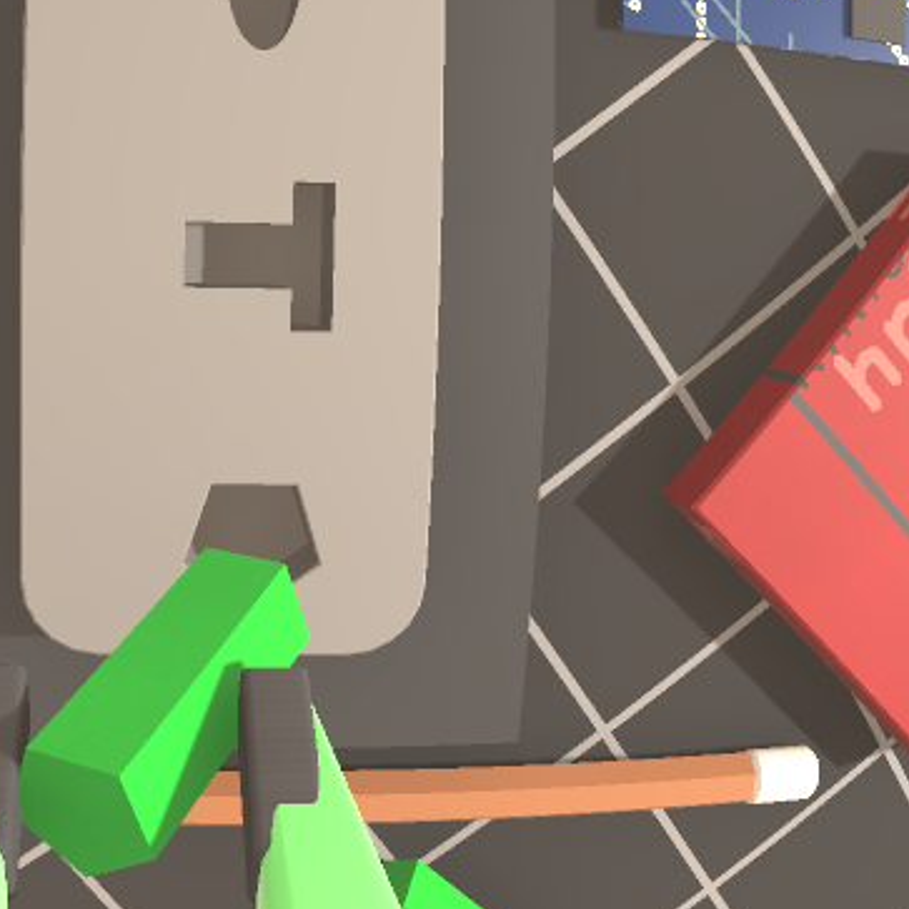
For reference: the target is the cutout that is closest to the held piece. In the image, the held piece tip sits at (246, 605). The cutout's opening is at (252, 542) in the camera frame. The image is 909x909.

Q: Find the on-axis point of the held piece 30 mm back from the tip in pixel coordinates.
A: (102, 786)

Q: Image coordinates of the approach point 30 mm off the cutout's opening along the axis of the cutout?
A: (280, 621)

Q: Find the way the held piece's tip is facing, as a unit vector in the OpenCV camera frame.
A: [0.44, -0.38, 0.81]

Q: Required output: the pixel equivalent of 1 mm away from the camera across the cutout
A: 8.3

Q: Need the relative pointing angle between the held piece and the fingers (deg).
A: 29 degrees

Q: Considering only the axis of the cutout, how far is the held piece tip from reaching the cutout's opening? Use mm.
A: Hard to tell when looking along the axis: probably 13 to 28 mm. A side view would settle it.

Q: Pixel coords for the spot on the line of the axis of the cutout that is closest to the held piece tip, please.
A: (269, 590)

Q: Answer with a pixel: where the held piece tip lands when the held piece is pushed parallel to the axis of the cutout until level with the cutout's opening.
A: (232, 555)

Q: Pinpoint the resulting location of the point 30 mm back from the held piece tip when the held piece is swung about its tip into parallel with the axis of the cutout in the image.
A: (277, 715)

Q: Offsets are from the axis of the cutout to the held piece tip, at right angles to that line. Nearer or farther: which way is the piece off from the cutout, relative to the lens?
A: Farther

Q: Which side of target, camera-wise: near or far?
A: Far.

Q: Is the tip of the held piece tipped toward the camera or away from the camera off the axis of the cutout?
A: toward

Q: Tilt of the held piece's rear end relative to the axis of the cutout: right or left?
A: left

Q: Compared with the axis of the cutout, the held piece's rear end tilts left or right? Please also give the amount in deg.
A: left, 32 degrees
